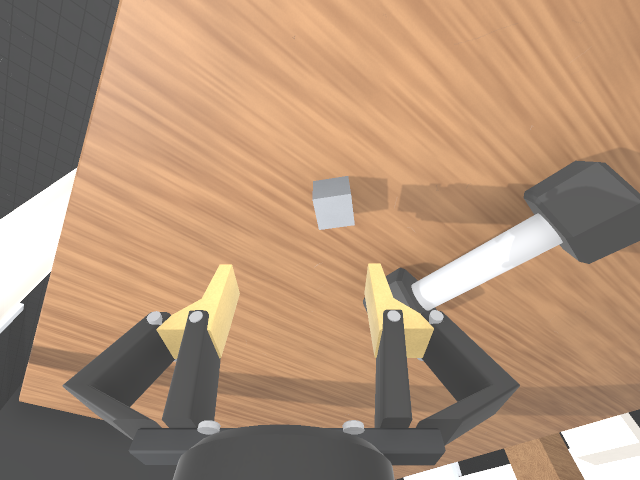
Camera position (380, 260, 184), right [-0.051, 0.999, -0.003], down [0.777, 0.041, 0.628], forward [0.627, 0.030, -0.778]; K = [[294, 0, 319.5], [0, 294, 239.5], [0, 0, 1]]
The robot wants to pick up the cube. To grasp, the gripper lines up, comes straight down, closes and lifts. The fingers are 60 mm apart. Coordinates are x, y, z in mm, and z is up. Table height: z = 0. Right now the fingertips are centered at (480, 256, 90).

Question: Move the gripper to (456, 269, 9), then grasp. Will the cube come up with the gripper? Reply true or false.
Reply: false

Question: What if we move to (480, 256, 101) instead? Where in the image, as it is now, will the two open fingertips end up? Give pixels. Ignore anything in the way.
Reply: (230, 298) and (369, 297)

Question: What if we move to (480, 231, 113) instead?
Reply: (159, 320) and (310, 319)
